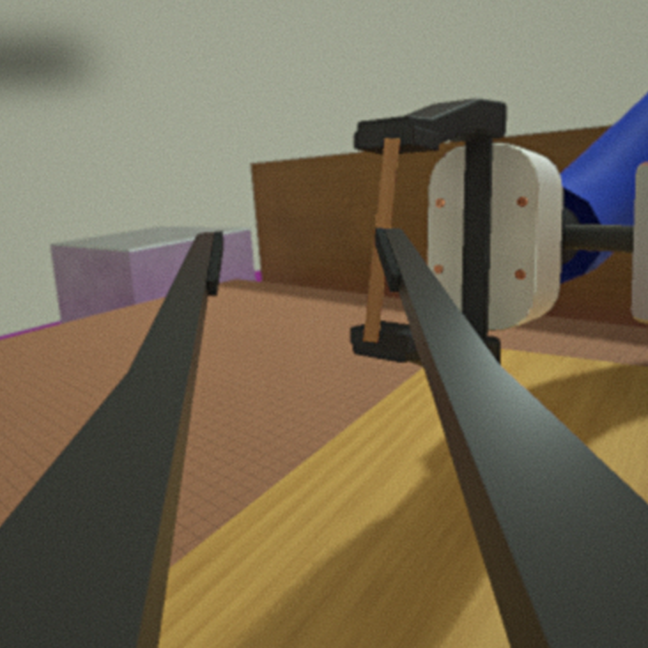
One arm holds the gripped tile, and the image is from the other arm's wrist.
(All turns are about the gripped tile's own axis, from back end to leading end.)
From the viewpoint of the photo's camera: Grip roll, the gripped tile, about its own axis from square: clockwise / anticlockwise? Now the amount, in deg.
5 degrees clockwise
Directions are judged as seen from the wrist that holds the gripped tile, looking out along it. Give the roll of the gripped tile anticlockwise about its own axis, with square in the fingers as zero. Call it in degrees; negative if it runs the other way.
5
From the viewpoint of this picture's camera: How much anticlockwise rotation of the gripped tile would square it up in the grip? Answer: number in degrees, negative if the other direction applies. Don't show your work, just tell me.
5
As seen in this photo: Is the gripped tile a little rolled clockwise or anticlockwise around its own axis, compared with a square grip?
Clockwise
